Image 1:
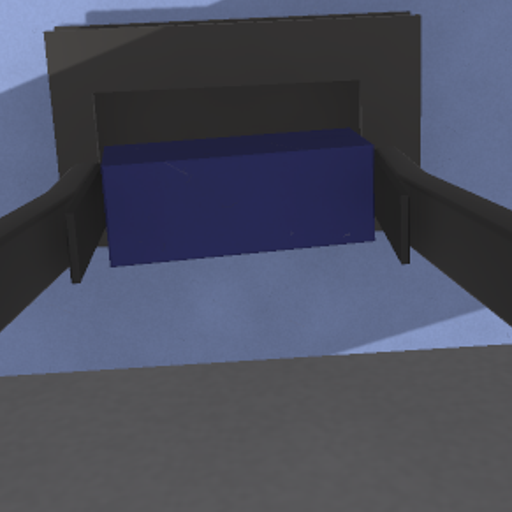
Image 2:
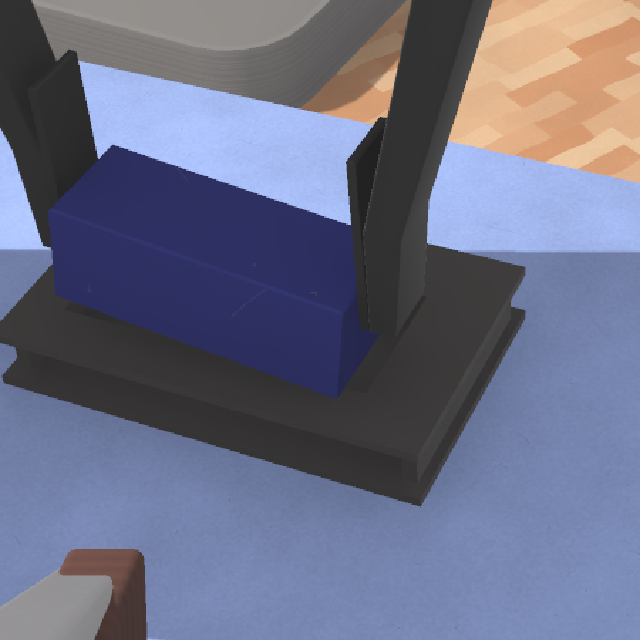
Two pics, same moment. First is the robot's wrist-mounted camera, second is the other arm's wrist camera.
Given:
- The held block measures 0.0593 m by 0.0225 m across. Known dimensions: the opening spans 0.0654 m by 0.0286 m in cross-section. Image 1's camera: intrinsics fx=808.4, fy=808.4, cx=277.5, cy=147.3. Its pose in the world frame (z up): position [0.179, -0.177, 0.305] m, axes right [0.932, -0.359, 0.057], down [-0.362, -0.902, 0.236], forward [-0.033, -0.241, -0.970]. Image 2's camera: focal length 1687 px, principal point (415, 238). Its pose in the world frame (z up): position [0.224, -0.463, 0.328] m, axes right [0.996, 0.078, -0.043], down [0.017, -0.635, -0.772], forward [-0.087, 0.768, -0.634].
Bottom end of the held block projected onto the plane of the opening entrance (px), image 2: (224, 330)
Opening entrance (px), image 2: (245, 303)
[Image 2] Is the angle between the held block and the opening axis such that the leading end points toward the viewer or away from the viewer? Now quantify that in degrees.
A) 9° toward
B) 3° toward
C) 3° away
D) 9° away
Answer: C
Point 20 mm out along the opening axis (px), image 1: (230, 164)
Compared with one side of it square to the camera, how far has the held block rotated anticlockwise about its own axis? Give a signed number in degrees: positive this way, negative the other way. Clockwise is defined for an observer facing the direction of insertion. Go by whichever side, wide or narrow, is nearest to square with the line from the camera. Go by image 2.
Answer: -28
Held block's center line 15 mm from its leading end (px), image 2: (221, 252)
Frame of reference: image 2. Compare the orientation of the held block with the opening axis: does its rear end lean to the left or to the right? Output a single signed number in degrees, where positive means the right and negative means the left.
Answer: 6
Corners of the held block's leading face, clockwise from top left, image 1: (106, 147), (346, 129), (348, 212), (114, 234)
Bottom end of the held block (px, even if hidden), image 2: (221, 311)
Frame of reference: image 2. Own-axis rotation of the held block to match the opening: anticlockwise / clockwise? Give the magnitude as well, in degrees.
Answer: 0°
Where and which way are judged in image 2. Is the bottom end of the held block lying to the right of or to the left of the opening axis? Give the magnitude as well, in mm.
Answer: 4.7 mm left
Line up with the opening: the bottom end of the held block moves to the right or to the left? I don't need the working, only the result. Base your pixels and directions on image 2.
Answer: Right
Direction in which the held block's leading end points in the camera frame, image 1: [-0.17, -0.21, 0.96]
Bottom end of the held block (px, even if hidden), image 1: (232, 181)
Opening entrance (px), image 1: (230, 143)
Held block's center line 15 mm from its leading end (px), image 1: (239, 197)
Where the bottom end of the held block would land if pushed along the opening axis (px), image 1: (232, 175)
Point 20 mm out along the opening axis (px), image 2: (233, 224)
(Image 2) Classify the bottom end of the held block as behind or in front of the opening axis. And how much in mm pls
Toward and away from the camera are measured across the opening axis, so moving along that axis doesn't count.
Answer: 6.9 mm in front
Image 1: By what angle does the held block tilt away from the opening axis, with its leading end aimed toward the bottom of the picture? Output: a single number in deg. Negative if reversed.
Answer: 2
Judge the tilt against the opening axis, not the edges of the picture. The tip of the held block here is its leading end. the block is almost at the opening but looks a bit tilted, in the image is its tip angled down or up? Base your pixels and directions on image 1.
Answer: its tip is angled down.
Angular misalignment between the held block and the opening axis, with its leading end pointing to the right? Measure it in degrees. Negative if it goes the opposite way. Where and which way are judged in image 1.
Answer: -7
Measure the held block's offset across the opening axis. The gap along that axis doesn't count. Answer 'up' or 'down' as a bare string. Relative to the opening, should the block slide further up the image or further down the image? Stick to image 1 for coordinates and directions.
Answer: up
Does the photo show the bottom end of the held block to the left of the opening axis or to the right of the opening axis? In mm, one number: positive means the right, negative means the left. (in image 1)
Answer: 0.3
